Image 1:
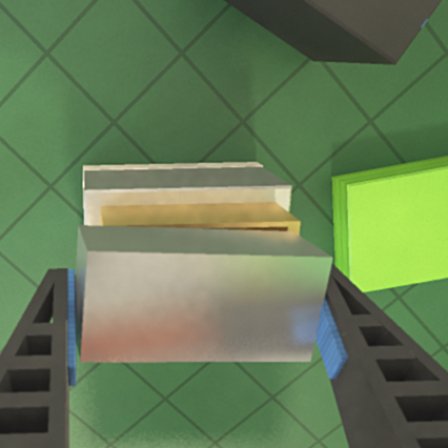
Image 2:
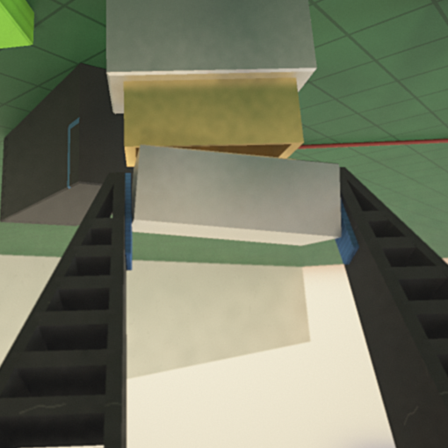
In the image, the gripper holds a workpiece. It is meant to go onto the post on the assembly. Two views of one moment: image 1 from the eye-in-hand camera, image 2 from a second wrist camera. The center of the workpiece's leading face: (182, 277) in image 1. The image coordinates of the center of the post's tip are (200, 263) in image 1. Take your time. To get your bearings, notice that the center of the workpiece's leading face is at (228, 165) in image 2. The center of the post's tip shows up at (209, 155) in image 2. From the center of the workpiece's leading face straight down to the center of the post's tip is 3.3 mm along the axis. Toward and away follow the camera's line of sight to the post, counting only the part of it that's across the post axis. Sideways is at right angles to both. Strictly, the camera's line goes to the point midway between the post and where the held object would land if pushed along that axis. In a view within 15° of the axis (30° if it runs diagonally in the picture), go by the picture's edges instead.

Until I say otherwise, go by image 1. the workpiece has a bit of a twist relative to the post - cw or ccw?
cw
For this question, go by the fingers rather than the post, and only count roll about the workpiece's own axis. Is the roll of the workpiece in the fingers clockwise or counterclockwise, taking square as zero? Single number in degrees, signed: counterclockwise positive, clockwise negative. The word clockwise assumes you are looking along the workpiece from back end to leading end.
-5
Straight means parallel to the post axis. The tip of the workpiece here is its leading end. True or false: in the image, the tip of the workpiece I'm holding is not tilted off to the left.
False
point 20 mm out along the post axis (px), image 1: (220, 299)
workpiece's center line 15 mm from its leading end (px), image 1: (202, 304)
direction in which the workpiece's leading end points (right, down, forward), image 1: [-0.12, -0.34, 0.93]
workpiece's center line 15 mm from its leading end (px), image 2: (227, 224)
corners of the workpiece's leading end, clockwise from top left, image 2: (140, 143), (339, 163), (300, 183), (133, 167)
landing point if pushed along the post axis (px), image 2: (227, 152)
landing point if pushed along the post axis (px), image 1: (179, 271)
